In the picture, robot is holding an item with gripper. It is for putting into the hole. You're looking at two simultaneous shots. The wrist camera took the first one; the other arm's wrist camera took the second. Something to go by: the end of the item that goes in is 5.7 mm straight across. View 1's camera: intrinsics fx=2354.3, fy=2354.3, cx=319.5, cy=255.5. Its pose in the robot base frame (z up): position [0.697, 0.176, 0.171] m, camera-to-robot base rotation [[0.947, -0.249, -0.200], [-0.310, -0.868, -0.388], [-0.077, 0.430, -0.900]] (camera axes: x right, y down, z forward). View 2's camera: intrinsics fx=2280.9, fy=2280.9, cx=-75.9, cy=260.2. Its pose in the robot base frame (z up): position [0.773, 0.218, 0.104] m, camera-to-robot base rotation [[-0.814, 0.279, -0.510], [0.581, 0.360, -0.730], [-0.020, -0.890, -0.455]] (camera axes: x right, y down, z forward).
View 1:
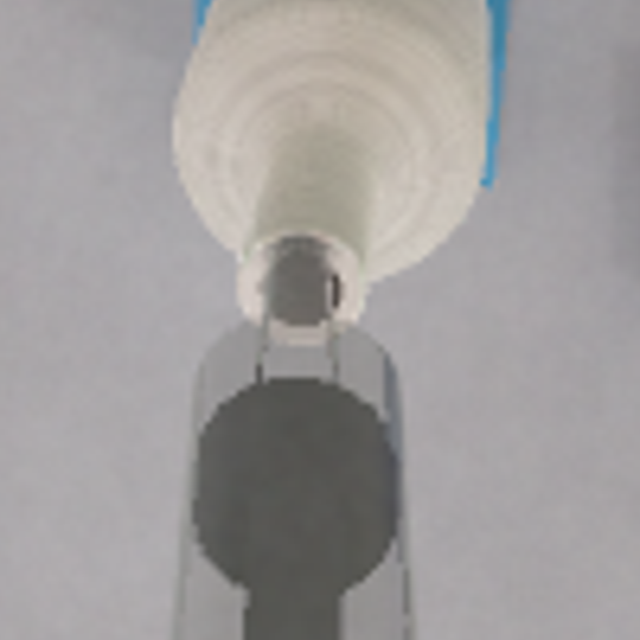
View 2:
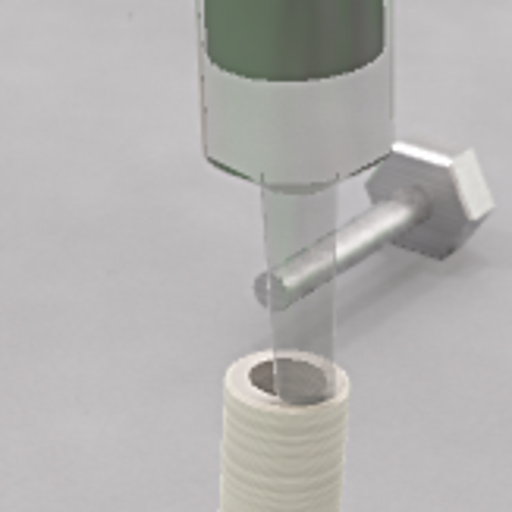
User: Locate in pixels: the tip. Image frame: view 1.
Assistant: [298, 259]
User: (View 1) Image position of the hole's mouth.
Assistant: [301, 290]
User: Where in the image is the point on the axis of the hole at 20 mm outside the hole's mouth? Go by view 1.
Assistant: [276, 420]
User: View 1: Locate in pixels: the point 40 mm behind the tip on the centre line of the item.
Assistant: [294, 560]
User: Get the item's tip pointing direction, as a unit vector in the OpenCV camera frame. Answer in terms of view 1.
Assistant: [0.00, -0.45, 0.89]
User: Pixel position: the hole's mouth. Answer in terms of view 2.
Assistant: [287, 377]
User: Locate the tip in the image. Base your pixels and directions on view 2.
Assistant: [304, 390]
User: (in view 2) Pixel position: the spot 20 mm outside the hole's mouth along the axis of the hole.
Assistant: [301, 147]
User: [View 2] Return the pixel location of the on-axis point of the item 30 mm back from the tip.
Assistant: [294, 34]
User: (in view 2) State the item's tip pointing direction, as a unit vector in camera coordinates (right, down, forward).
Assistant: [0.10, 0.88, 0.46]
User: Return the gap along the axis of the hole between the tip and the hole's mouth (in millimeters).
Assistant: 0.3 mm
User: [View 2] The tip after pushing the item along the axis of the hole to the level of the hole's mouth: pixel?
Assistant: [304, 394]
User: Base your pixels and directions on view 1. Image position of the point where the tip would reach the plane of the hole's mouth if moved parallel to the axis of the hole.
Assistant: [299, 257]
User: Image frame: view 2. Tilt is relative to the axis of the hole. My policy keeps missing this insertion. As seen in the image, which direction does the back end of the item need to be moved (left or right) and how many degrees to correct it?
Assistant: Right, 5 degrees
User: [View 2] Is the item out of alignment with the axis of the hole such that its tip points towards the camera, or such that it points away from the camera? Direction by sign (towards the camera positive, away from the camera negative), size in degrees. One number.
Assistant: -1
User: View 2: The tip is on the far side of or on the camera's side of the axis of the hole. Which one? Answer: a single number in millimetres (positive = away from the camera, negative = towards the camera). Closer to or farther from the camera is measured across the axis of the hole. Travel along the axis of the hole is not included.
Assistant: -2.4
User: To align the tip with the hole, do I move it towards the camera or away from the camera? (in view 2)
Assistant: Away
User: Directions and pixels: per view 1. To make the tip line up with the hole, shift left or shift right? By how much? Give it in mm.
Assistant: Right, 0.6 mm
